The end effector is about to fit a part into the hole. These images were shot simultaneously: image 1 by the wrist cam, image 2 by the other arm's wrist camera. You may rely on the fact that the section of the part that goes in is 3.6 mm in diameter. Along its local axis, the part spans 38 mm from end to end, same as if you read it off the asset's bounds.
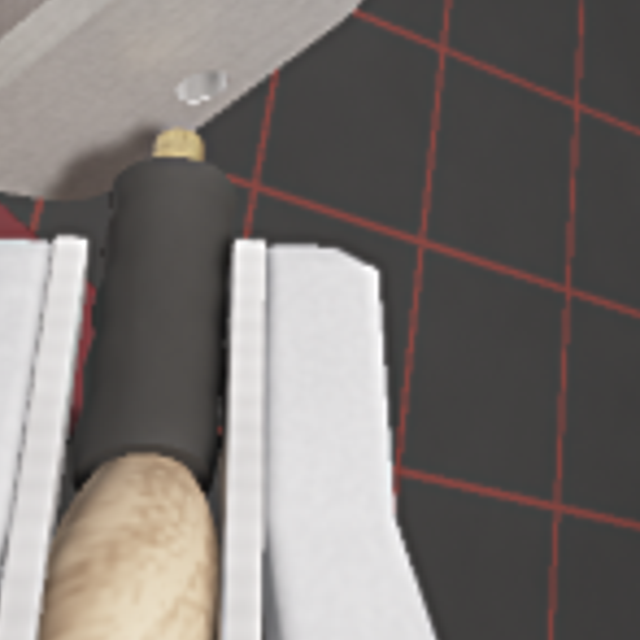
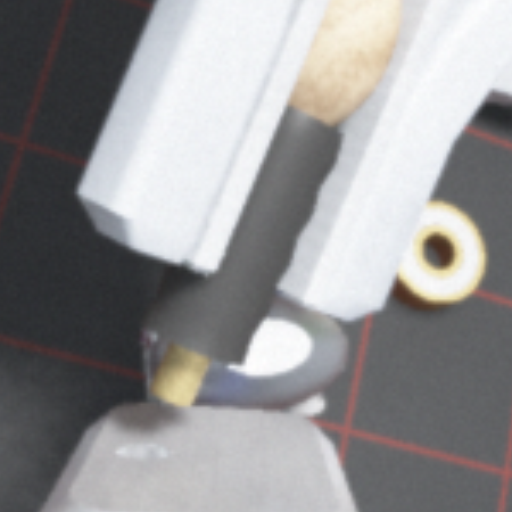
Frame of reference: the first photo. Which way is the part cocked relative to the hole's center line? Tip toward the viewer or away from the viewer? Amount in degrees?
away, 13 degrees
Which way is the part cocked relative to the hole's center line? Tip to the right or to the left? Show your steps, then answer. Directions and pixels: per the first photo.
Tip at [178, 143]
30 mm back along its center line: [133, 568]
If it were straight, that would be at [267, 586]
The difference has a component of 124.2 px to the left
At about 17.61 px/mm, that's 124.2 / 17.61 = 7.1 mm
Its rear end leans asin(7.1 / 30) = 14° that way, so its tip points to the right
=> right
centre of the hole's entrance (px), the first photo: [203, 86]
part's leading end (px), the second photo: [169, 397]
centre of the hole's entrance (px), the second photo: [144, 451]
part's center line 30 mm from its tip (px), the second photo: [321, 58]
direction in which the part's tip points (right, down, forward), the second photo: [-0.41, 0.91, 0.02]
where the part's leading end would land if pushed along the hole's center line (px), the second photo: [165, 445]
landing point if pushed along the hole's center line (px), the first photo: [169, 97]
